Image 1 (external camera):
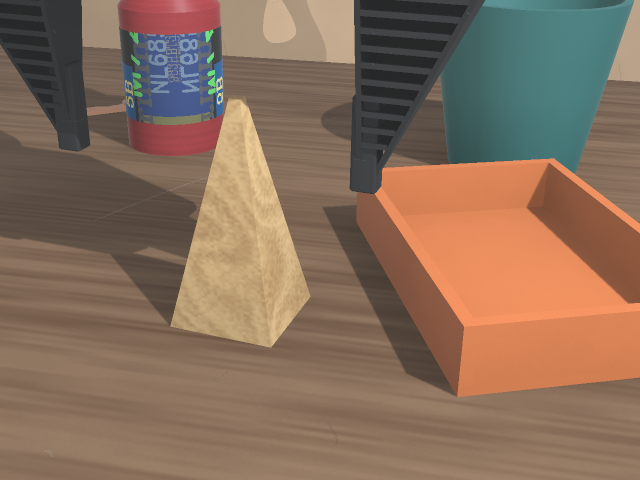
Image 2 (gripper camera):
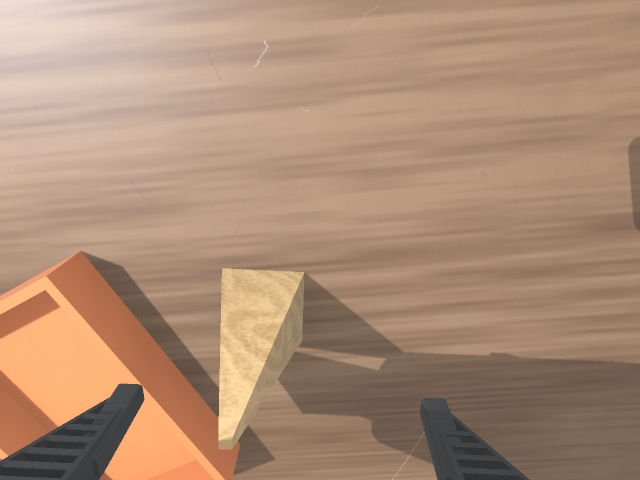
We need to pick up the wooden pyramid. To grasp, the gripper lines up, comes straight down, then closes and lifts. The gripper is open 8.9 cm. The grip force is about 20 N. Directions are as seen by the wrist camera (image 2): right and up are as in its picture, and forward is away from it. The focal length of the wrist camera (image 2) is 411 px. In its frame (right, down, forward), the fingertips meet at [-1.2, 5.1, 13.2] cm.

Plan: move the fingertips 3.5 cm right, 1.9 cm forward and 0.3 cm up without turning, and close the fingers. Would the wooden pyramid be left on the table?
Yes

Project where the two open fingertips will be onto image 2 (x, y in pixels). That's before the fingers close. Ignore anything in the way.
[261, 365] and [502, 377]

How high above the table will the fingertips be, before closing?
2.4 cm
